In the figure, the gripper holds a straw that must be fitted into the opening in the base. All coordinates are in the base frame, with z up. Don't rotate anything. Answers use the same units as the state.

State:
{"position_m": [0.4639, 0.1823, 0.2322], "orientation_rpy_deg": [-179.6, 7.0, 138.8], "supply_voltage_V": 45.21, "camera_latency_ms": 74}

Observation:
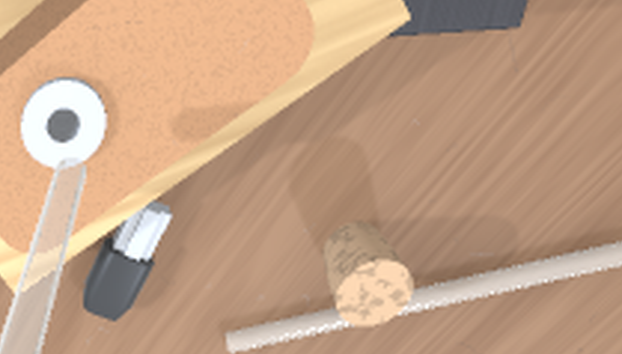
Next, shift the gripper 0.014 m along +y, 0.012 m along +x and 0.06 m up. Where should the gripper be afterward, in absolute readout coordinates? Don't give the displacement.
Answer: [0.4759, 0.1963, 0.2922]
